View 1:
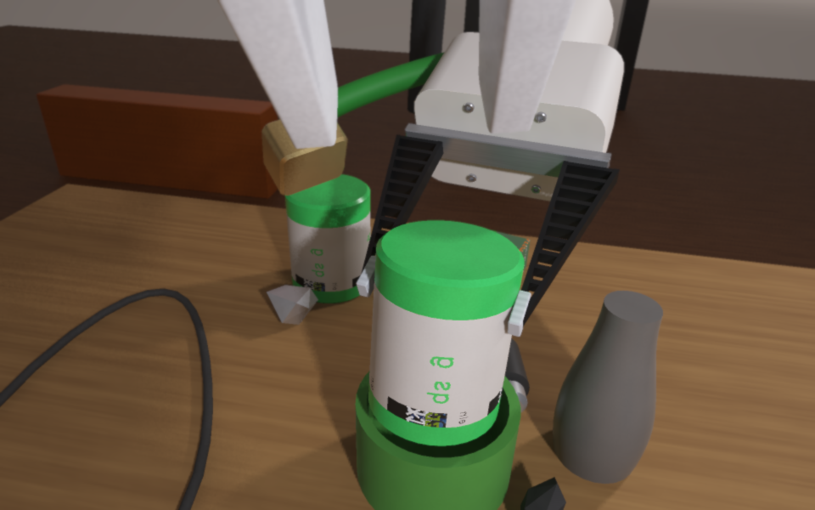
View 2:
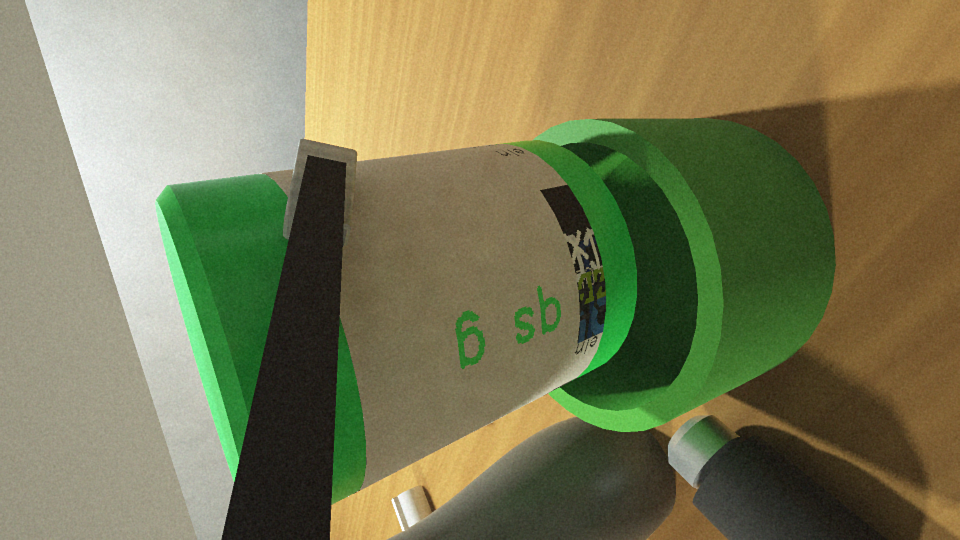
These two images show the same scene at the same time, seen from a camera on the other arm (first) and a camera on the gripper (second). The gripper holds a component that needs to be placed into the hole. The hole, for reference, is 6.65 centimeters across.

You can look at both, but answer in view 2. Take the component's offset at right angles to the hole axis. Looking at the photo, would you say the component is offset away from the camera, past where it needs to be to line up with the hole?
Yes
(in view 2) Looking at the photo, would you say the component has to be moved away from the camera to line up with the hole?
No
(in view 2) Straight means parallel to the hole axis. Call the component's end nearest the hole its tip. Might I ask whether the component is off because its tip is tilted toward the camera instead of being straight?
No
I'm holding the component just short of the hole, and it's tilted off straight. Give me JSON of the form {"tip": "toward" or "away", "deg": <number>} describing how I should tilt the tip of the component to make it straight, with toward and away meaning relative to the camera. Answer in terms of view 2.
{"tip": "toward", "deg": 2}
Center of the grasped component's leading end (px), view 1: [432, 401]
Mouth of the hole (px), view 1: [437, 400]
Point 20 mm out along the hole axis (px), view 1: [440, 367]
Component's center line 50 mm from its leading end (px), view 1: [443, 306]
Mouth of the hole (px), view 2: [577, 279]
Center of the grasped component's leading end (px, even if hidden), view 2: [544, 258]
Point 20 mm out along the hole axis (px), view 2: [513, 294]
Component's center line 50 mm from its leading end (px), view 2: [356, 316]
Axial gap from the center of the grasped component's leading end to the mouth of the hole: 6 mm
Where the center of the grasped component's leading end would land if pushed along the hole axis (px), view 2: [562, 255]
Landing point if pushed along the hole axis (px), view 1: [432, 411]
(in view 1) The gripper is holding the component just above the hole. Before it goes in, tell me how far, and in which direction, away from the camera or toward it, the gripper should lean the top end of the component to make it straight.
5 degrees, toward the camera
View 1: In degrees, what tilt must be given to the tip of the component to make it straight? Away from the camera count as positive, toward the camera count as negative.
+5°
